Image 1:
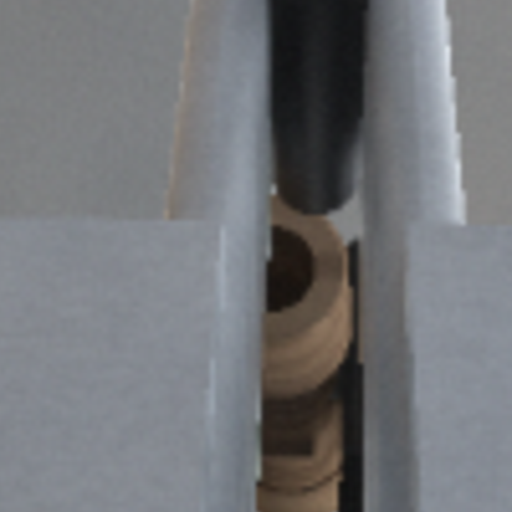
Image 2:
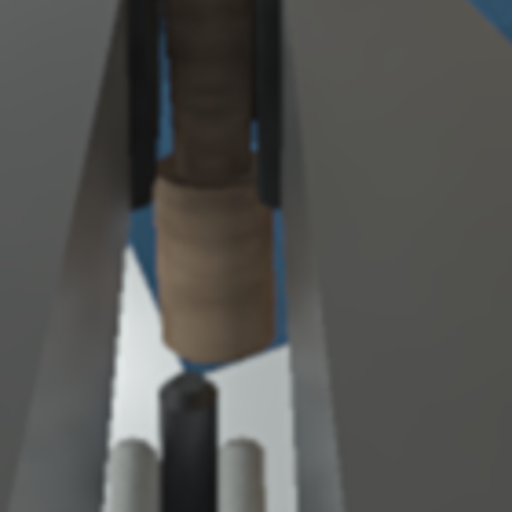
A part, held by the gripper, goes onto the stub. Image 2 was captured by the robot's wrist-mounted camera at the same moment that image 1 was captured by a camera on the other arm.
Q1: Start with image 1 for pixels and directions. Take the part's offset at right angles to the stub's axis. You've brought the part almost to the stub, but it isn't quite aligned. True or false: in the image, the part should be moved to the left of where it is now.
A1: False

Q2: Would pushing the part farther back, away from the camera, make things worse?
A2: No

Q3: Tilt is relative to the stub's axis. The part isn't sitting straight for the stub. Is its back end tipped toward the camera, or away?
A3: Away

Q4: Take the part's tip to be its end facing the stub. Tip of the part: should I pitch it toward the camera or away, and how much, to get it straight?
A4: Away, 6.7°
